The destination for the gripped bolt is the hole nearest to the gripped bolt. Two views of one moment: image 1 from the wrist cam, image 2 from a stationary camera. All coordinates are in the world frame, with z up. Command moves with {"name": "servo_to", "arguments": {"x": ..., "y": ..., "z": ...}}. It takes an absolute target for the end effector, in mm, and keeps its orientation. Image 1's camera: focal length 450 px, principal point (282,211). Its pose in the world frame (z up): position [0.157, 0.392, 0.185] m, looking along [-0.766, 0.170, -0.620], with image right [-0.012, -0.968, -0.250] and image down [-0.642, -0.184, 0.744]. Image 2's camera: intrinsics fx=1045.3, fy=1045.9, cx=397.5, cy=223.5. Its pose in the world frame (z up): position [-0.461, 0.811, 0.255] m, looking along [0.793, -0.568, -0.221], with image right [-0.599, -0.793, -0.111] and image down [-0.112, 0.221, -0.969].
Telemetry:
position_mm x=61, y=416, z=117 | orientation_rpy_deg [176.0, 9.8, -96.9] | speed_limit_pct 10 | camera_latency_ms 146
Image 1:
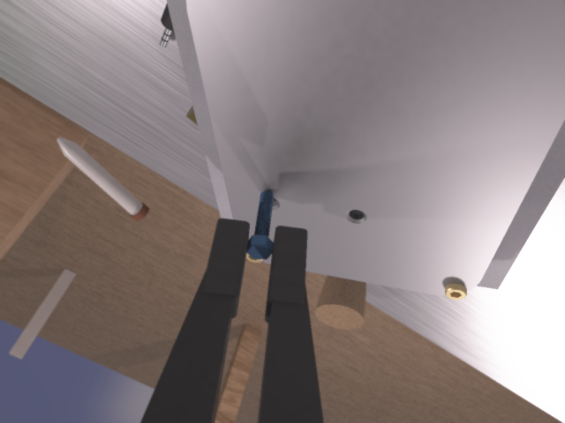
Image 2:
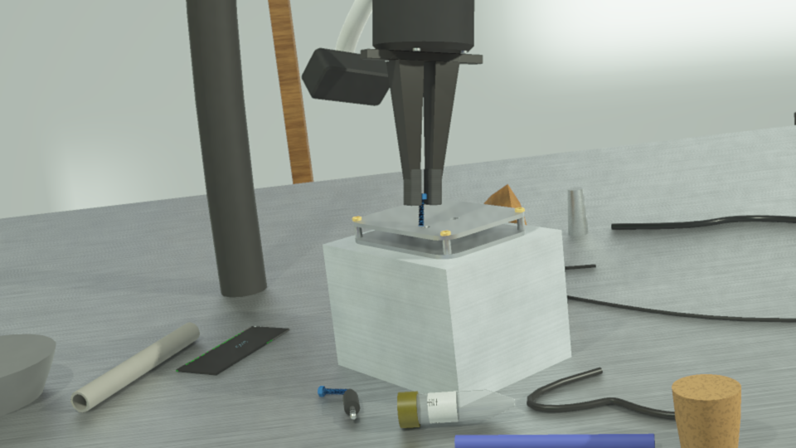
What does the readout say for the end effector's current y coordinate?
416 mm

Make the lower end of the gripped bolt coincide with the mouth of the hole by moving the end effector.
{"name": "servo_to", "arguments": {"x": 57, "y": 415, "z": 117}}

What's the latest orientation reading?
[176.0, 9.8, -96.9]
